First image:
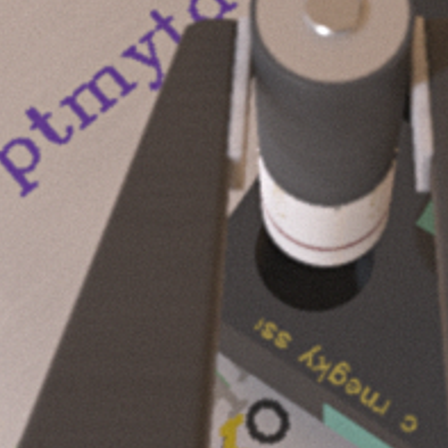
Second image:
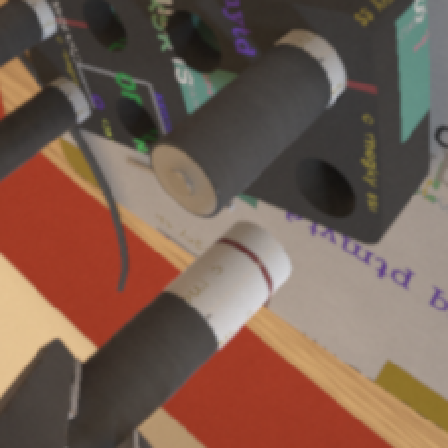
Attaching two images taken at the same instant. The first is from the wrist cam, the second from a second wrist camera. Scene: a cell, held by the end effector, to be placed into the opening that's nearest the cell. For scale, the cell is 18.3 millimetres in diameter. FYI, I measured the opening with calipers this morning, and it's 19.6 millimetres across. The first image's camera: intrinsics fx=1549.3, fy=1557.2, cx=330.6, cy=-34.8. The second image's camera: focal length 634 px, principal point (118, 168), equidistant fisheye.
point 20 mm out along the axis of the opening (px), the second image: (280, 236)
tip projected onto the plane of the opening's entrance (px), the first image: (326, 258)
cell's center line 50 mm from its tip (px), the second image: (109, 395)
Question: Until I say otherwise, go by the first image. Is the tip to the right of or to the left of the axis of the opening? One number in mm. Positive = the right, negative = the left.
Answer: 1.8
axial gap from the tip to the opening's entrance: 27.5 mm
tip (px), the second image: (261, 250)
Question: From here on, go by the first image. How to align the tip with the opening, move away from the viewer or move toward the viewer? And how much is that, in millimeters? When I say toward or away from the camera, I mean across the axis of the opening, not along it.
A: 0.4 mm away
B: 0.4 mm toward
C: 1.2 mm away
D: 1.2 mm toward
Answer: C
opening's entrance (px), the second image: (324, 188)
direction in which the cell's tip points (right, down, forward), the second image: [0.72, -0.56, 0.41]
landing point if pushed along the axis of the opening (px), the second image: (324, 182)
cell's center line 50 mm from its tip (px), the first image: (330, 66)
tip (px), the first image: (325, 204)
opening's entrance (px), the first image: (315, 251)
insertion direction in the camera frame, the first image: [0.00, 0.46, 0.89]
